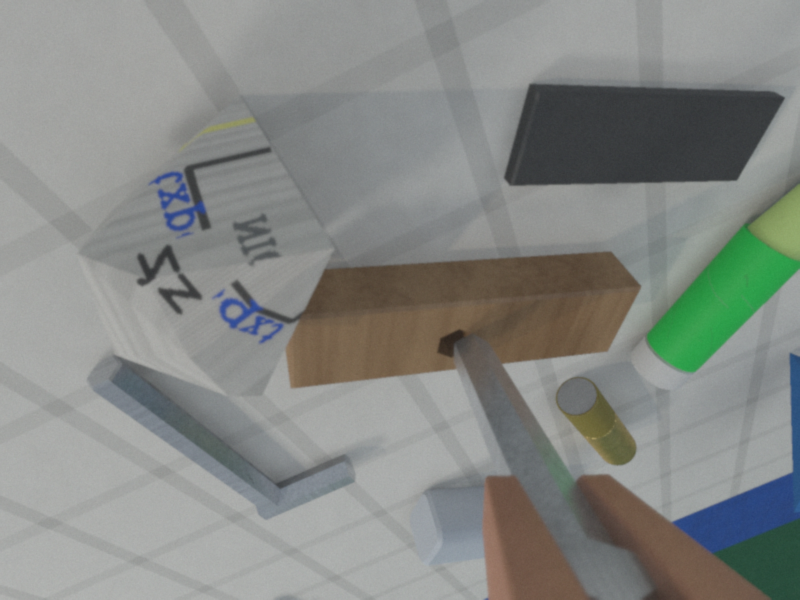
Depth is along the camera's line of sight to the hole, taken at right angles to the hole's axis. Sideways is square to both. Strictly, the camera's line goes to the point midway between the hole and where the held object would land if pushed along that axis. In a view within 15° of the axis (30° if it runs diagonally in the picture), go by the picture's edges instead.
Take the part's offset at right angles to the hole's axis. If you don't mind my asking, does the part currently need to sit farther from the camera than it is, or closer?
closer
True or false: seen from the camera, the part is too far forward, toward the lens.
False
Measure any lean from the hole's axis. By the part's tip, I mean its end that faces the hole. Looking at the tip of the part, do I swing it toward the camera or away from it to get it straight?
Toward
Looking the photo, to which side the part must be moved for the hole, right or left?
Left
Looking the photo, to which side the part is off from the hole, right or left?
Right
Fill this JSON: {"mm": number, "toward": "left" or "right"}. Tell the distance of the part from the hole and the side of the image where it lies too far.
{"mm": 2.6, "toward": "right"}
